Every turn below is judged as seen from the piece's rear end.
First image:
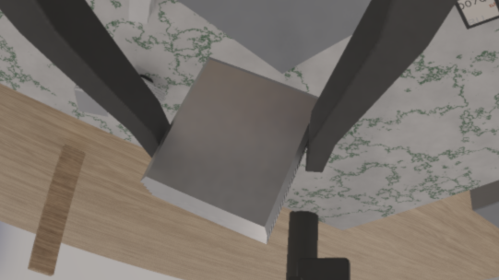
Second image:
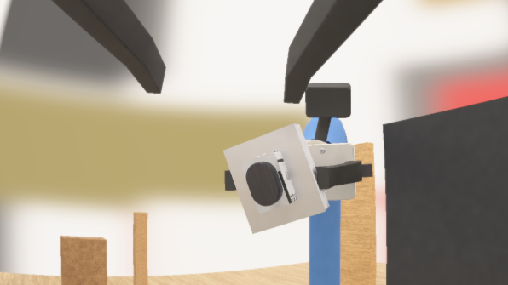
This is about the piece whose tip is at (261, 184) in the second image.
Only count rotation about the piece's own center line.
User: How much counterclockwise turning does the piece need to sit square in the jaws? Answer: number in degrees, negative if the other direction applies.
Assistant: 18

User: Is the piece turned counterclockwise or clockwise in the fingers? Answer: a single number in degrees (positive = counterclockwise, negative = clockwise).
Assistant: -18

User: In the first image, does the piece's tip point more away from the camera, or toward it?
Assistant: away
